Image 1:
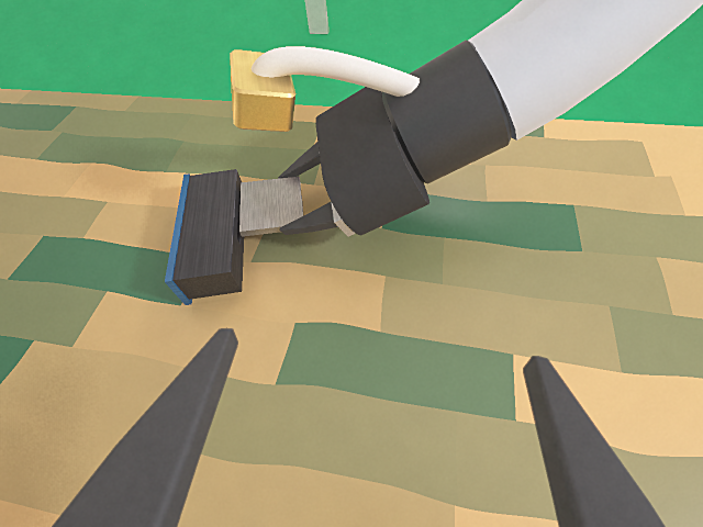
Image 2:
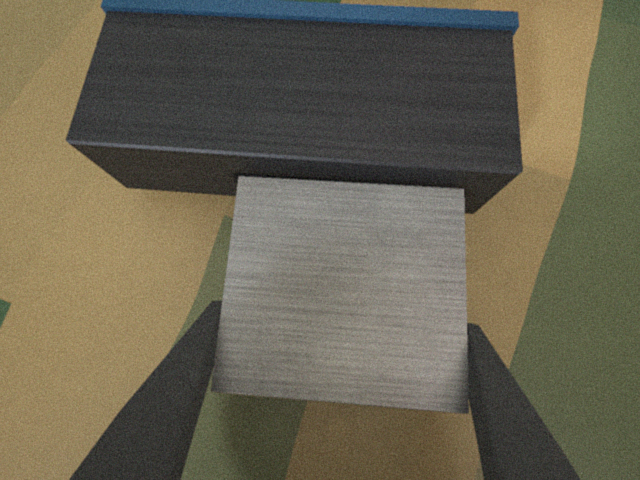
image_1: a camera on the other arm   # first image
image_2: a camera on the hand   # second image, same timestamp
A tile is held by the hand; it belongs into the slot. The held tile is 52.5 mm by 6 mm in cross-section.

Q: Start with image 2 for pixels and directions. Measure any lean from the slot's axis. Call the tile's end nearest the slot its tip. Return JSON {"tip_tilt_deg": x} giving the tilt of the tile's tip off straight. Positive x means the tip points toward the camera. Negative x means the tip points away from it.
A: {"tip_tilt_deg": 3}
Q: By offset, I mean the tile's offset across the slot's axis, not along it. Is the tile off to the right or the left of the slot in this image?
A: The right
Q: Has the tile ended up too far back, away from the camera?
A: No
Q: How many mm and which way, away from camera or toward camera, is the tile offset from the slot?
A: 5 mm toward the camera.
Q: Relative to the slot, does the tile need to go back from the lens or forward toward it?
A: Back from the lens, 5 mm.
